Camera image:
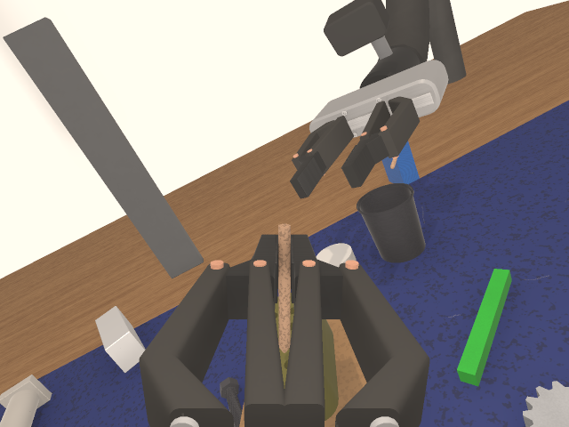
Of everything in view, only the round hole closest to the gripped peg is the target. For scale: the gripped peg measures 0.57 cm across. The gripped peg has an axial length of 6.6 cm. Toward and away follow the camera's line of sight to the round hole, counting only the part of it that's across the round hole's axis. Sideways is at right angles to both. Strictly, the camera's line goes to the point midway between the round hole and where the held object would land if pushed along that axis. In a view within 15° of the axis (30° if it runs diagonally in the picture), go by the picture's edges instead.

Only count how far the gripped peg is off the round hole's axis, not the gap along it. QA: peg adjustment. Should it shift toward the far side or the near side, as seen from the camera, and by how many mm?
Near side, 3.4 mm

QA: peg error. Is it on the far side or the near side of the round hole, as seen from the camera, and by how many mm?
Far side, 3.4 mm

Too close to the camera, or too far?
Too far.

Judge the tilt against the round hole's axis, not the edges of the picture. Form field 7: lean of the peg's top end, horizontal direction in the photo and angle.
Right, 25°

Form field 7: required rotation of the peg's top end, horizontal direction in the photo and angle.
Left, 25°
